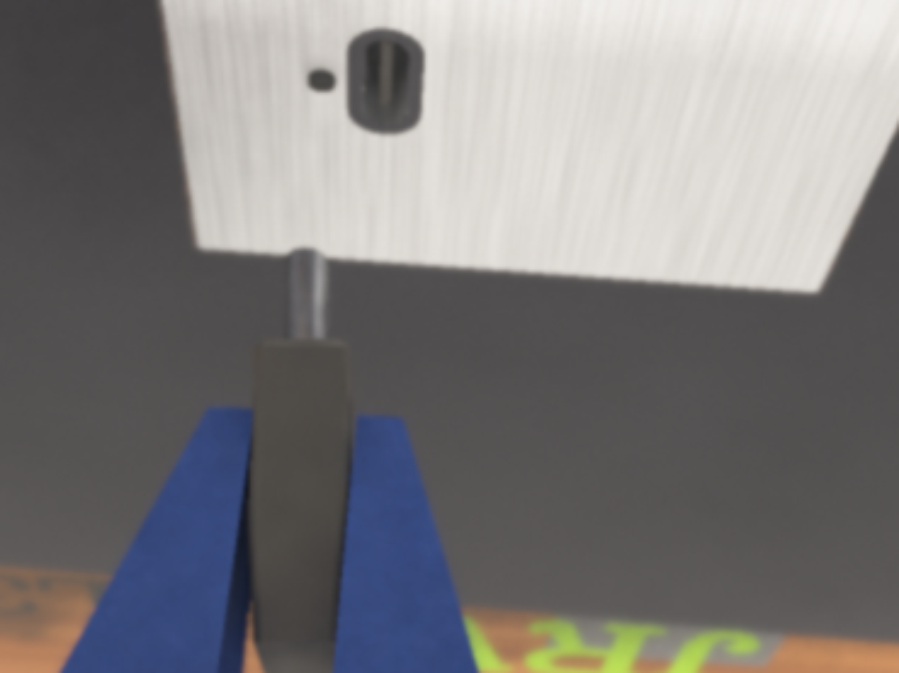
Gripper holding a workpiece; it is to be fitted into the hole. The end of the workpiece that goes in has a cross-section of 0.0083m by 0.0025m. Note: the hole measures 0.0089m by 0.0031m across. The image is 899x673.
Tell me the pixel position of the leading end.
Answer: (308, 273)
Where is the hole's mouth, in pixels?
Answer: (385, 83)
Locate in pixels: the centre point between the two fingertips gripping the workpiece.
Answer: (309, 434)
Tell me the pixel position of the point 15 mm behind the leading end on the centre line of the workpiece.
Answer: (303, 496)
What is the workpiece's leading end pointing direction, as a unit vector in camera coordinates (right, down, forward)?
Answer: [-0.02, -0.94, 0.35]
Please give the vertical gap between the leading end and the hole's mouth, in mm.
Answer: 15.7
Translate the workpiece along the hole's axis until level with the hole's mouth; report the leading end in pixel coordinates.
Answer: (327, 84)
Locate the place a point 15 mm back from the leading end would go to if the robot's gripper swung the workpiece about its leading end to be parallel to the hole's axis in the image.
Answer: (286, 483)
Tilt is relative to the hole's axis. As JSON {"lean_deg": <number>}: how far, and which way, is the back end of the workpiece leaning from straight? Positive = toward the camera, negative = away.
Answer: {"lean_deg": -8}
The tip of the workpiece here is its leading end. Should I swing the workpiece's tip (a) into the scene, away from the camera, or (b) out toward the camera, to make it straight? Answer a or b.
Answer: a
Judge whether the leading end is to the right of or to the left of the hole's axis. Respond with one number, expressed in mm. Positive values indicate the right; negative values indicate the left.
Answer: -3.9
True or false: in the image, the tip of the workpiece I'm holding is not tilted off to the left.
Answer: False
